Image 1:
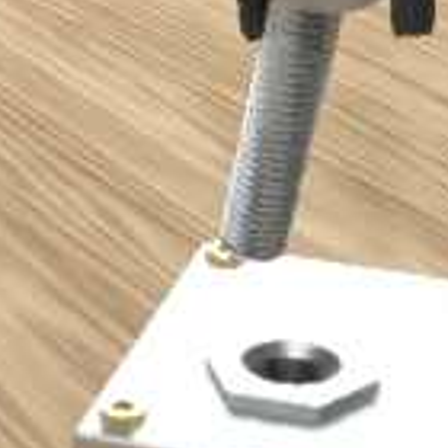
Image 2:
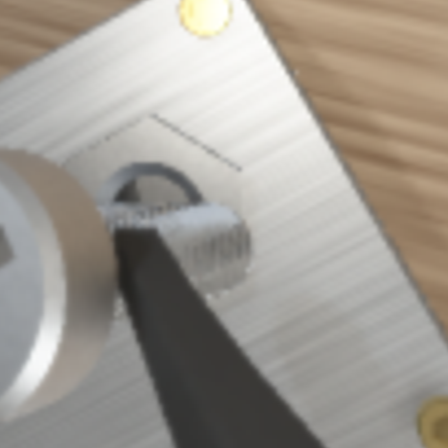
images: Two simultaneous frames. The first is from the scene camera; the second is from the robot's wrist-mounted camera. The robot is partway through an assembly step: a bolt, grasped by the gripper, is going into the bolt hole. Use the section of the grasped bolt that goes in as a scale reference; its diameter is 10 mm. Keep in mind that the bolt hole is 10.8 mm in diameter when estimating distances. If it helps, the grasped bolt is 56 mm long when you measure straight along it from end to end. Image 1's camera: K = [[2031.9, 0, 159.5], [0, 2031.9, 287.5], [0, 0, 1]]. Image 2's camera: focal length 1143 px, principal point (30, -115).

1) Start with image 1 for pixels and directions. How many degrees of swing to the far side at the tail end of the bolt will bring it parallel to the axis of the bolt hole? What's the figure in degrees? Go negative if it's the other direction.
17

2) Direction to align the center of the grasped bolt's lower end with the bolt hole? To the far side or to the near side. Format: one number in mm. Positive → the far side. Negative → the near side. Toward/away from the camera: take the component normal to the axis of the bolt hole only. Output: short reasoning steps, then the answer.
Tip at (252, 243), bolt hole at (291, 362)
Gap along the axis ≈ 15.8 mm
Pushed straight in, it lands at (246, 341)
Its miss has a component of 17.3 px to the far side
Scale that way ≈ 3.13 px/mm
Offset = 17.3 / 3.13 = 5.5 mm
Answer: -5.5

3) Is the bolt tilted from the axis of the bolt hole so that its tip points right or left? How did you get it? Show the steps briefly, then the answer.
Tip at (252, 243)
30 mm back along its center line: (291, 74)
If it were straight, that would be at (264, 42)
The difference has a component of 29.4 px right
At about 7.44 px/mm, that's 29.4 / 7.44 = 4.0 mm
Its tail end leans asin(4.0 / 30) = 8° that way, so its tip points left
Answer: Left
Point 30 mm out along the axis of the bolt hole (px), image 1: (305, 167)
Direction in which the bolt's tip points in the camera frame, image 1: [-0.14, 0.73, 0.67]
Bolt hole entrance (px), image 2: (149, 221)
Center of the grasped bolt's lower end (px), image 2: (212, 248)
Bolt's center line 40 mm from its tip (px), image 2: (44, 271)
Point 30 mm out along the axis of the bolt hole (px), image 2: (117, 274)
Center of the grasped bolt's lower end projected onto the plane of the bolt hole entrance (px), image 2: (219, 223)

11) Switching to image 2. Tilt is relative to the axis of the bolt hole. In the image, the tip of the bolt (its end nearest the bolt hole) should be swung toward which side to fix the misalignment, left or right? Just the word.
left

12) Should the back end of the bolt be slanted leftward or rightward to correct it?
It should be slanted rightward.
